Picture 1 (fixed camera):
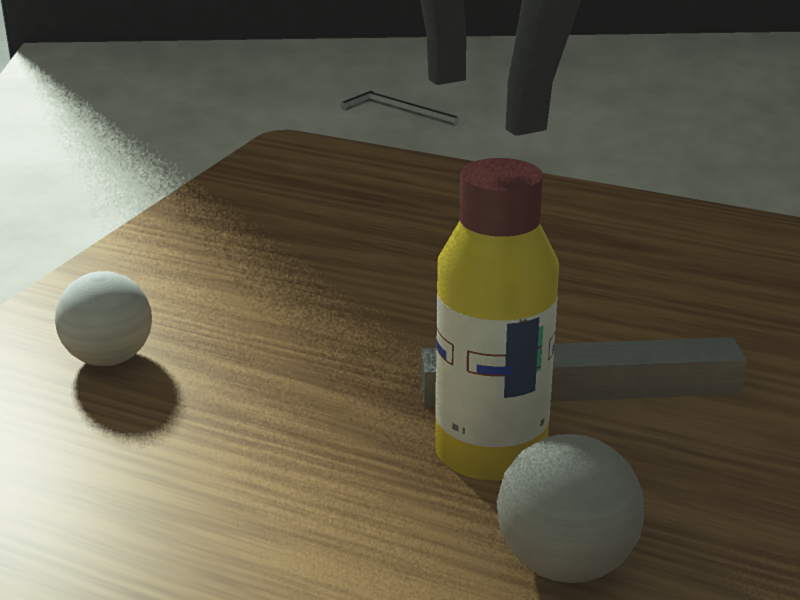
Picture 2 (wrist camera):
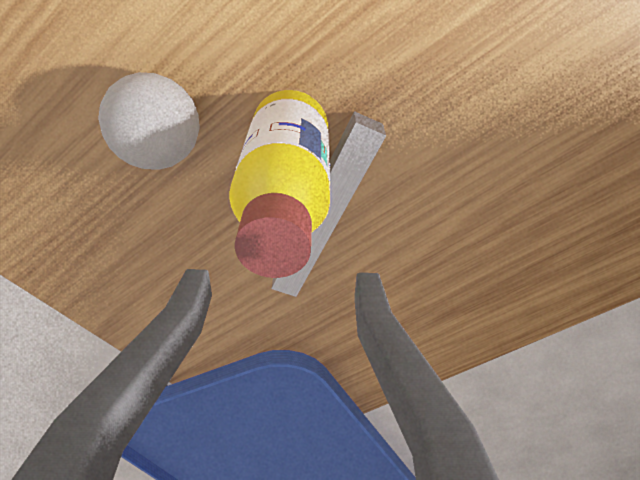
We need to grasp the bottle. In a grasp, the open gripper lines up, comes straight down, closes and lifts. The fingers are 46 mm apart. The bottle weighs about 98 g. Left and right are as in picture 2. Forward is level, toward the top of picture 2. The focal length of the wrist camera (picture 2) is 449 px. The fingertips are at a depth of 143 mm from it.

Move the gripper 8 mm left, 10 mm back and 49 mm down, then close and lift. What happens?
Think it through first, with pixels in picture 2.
Open fingertips: (217, 221) and (327, 224)
Their height above the table: 88 mm
Way in: clear.
The fingers overlap it by 25 mm from their tips.
Width at the pads: 33 mm
Once gripped, the pads press on it about 25° from head-on.
Weight: about 98 g
Center of mass: (284, 168), 6 mm horizontally from the middle of where it's gripped
The pads can hold that.
Answer: It's held firmly, and lifts cleanly.

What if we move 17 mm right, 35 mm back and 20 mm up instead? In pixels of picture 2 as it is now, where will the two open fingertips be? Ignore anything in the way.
(264, 404) and (404, 407)

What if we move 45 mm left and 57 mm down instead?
(129, 192) and (239, 194)

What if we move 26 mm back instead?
(221, 338) and (351, 340)

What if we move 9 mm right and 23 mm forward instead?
(228, 223) and (389, 226)

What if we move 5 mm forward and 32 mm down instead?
(225, 216) and (350, 219)

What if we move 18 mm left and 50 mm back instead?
(182, 380) and (302, 382)

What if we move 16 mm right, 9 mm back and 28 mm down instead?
(269, 252) and (390, 255)

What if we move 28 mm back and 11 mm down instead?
(227, 320) and (350, 323)
